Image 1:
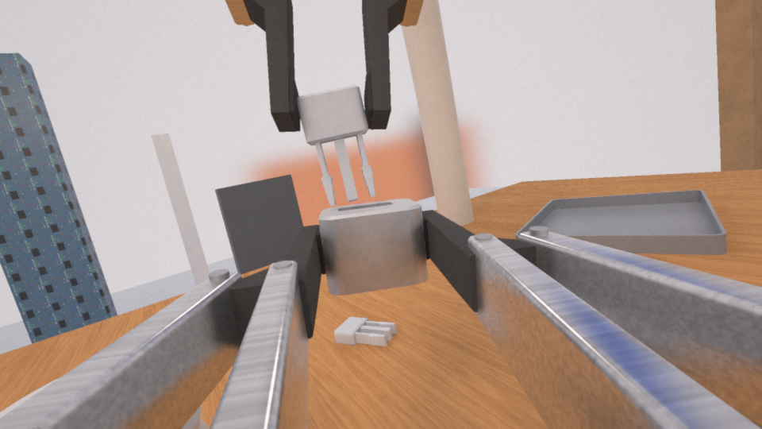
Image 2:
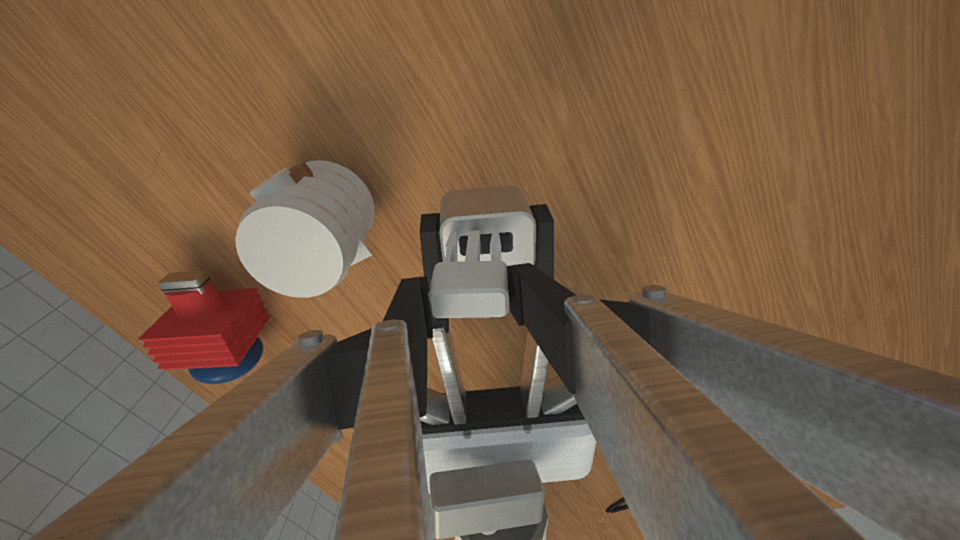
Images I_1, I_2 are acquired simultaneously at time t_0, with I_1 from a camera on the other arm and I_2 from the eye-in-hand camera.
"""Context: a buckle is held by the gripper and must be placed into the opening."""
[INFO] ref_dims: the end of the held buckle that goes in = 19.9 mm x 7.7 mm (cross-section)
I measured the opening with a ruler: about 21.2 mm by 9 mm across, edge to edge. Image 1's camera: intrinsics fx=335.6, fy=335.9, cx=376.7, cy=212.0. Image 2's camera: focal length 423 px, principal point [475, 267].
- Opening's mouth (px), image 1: [365, 206]
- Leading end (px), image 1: [352, 199]
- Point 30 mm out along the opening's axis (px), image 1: [355, 127]
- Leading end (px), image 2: [474, 239]
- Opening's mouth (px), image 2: [486, 244]
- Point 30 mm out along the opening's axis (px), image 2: [493, 287]
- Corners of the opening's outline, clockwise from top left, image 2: [458, 236], [513, 231], [513, 251], [460, 256]
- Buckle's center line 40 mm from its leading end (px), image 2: [468, 302]
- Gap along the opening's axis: 0.27 cm
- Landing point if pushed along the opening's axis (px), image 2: [474, 236]
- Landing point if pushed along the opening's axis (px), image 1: [353, 206]
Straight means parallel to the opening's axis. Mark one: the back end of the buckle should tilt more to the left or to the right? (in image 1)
right
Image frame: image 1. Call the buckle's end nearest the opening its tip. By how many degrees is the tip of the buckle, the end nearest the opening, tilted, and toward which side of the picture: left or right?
6.2° to the right
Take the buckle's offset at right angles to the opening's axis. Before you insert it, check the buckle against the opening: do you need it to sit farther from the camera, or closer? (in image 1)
Closer
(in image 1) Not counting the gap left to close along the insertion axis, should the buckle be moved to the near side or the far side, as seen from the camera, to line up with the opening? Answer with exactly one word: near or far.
near
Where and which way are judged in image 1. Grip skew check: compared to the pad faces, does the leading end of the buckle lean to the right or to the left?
Right
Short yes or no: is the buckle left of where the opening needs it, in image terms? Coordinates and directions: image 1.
Yes
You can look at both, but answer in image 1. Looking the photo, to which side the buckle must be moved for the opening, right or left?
Right
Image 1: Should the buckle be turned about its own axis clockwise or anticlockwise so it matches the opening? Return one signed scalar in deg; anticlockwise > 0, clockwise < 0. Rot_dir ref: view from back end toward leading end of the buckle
0.0
